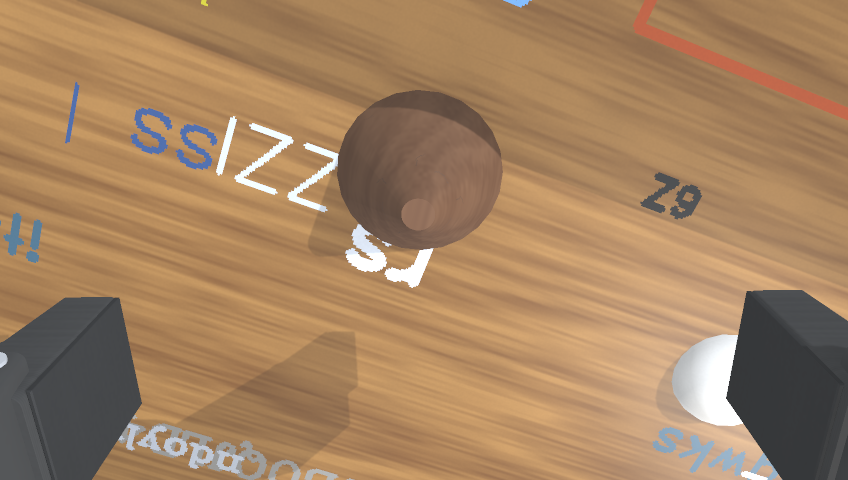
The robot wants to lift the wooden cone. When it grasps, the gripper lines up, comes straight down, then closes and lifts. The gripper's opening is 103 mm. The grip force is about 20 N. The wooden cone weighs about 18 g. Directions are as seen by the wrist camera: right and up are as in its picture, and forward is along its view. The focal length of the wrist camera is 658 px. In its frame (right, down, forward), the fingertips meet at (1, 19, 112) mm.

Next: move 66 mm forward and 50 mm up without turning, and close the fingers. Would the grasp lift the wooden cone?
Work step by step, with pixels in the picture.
Open fingertips: (238, 124) and (619, 120)
Their height above the table: 20 mm
Way in: clear.
The fingers overlap it by 7 mm from their tips.
They only catch its edge, so the first finger pushes it aside.
Answer: No.

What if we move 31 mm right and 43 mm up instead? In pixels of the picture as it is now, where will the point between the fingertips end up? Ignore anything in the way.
(614, 97)

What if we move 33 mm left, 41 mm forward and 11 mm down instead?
(288, 364)

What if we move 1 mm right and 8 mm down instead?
(435, 394)

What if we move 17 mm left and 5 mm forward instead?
(337, 344)

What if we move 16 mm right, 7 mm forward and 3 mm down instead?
(517, 360)

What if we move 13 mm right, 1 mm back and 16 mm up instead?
(510, 254)

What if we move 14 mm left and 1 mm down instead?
(350, 355)
